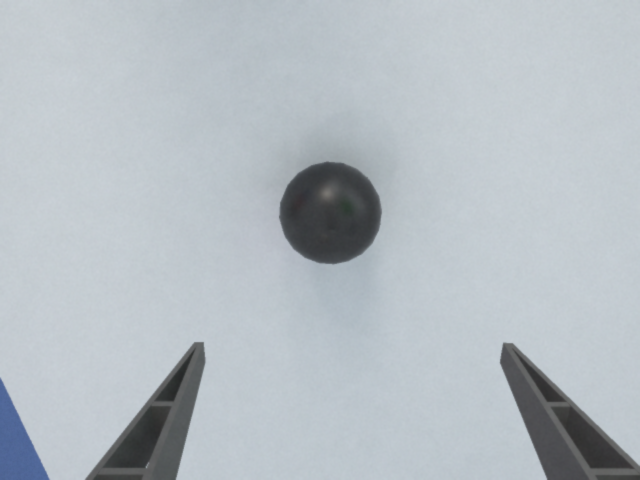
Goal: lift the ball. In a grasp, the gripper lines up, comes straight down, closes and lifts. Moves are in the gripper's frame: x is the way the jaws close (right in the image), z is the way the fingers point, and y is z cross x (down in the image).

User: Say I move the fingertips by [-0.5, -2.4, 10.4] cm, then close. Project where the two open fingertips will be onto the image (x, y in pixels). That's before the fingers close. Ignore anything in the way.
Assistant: [232, 160] and [423, 161]

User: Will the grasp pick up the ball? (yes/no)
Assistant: no

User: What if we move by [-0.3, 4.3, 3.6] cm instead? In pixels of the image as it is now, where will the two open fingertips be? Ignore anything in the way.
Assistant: [224, 389] and [447, 390]

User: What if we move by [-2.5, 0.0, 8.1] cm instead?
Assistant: [180, 233] and [381, 233]
